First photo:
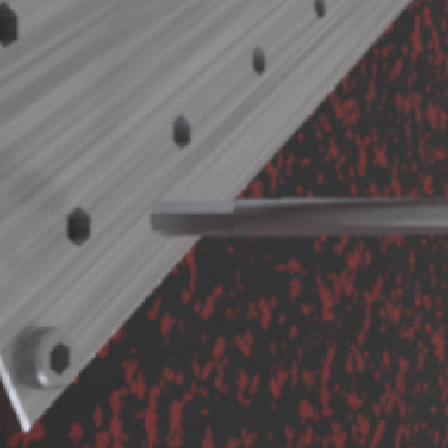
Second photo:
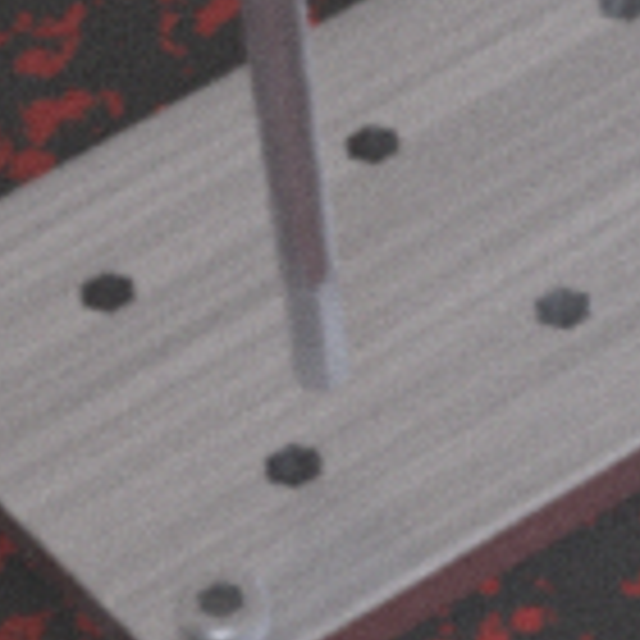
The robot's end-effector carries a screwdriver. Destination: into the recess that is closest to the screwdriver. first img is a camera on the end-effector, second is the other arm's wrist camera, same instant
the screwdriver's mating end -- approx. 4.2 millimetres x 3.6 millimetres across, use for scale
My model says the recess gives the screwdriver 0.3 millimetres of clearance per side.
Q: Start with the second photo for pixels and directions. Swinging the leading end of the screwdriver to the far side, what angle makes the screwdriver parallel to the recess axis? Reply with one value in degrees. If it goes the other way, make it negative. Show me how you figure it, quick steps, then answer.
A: Leading end at [321, 375]
20 mm back along its center line: [291, 148]
If it were straight, that would be at [290, 147]
The difference has a component of 1.2 px to the near side
At about 10.08 px/mm, that's 1.2 / 10.08 = 0.1 mm
Its back end leans asin(0.1 / 20) = 0° that way
Answer: 0

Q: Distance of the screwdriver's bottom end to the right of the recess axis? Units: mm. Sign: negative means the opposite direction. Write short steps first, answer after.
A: Leading end at [321, 375], recess at [293, 466]
Gap along the axis ≈ 7.4 mm
Pushed straight in, it lands at [332, 453]
Its miss has a component of 40.3 px right
Scale that way ≈ 13.82 px/mm
Offset = 40.3 / 13.82 = 2.9 mm
Answer: 2.9

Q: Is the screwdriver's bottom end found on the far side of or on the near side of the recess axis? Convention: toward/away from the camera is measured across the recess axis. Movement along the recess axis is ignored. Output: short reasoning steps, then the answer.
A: The second photo: leading end at [321, 375], recess at [293, 466]
The first photo: leading end at [156, 219], recess at [78, 226]
Let g be the gap along the axis, d the offset away from the second photo's camera, and s the offset to the right in the second photo
s ≈ 2.9 mm
In the second photo it looks 5.9 mm out along the axis: 0.72 g + 0.69 d = 5.9
In the first photo it looks -0.8 mm across the axis (down is positive): -1.0 d + 0.01 s = -0.8
Solving: g = 7.4 mm, d = 0.8 mm
Answer: far side

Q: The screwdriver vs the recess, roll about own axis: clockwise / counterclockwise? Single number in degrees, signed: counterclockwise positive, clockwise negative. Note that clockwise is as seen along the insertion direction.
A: 12

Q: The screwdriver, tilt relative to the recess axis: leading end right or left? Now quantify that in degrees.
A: 0 deg

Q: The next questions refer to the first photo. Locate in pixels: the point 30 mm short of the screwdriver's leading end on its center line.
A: [412, 216]

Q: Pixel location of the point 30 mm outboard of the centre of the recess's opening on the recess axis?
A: [338, 222]

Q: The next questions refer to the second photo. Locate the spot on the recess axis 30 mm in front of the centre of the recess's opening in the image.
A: [243, 129]

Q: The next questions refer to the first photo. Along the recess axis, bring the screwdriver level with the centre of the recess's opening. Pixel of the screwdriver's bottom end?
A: [94, 220]

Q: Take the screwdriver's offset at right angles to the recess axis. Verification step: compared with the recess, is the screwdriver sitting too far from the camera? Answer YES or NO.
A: YES

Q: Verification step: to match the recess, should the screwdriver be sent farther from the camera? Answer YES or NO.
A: NO
